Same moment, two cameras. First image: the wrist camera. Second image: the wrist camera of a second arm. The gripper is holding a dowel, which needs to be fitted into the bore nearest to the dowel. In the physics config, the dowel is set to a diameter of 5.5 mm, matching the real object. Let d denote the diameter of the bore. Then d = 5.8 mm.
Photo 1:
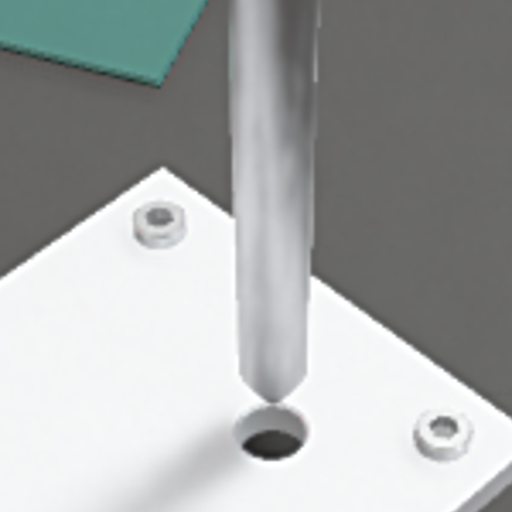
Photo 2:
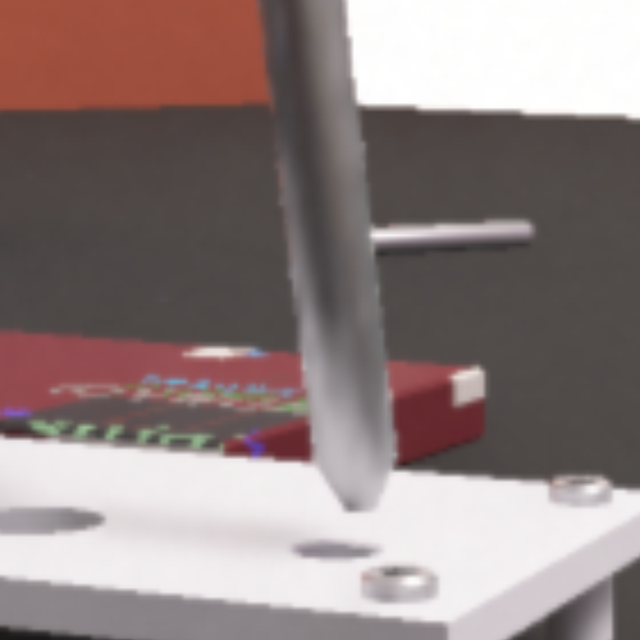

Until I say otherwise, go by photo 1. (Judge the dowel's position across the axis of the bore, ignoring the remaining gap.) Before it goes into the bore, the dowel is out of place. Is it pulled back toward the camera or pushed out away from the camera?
Pushed out
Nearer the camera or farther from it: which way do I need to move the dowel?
Nearer the camera.
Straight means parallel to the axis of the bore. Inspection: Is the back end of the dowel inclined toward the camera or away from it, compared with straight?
The back end is inclined 6° toward the camera.
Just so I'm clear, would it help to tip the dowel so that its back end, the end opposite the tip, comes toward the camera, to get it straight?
No
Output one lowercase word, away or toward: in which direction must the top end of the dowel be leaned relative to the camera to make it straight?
away
